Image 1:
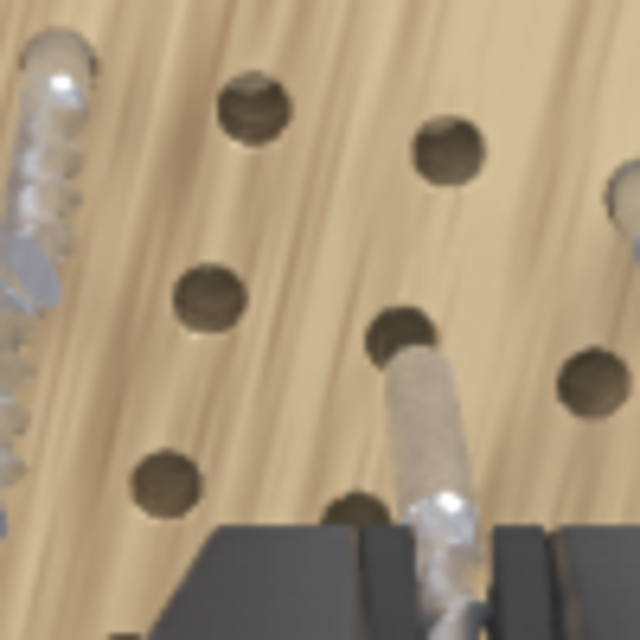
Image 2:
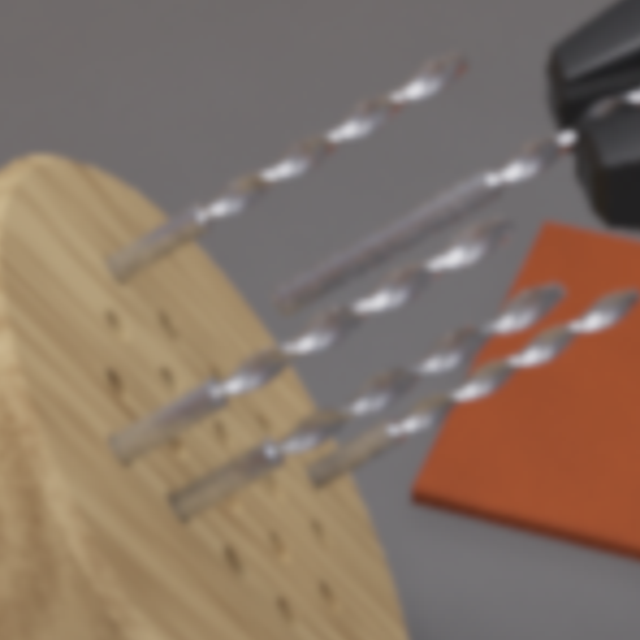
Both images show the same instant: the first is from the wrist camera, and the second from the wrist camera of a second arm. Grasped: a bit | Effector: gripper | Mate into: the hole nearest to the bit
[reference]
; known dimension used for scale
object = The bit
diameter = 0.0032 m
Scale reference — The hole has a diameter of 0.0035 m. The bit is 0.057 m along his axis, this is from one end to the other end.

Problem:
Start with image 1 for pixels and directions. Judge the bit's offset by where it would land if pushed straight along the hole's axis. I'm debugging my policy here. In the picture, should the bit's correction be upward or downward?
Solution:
Downward
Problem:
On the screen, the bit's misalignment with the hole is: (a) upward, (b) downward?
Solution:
(a) upward
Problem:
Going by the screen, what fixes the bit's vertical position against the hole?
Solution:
Bring it lower
